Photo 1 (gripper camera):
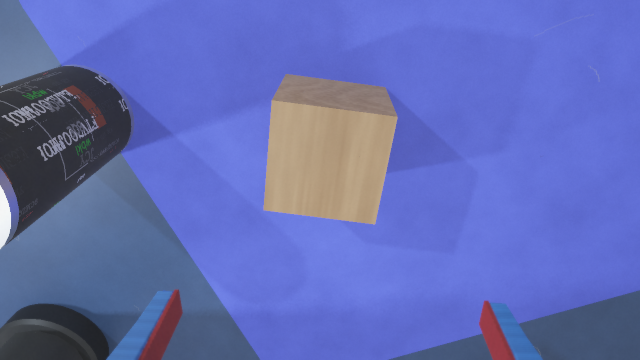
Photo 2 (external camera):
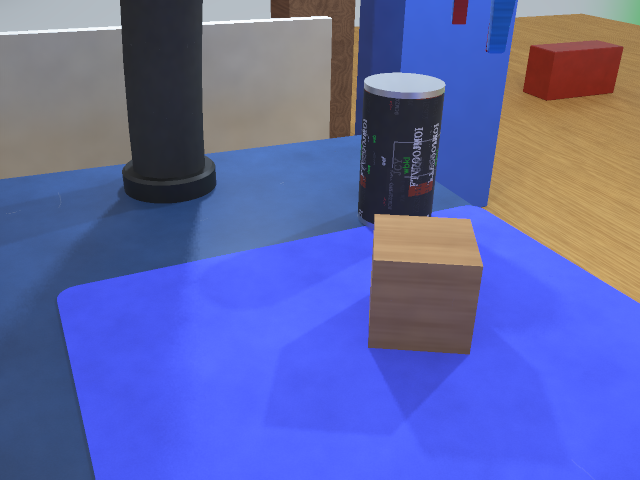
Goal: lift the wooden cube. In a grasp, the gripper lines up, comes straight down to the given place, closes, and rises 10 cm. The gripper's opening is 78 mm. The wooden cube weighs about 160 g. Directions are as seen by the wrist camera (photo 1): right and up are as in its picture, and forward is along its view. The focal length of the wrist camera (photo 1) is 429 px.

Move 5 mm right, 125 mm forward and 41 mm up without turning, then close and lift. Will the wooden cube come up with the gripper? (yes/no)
yes
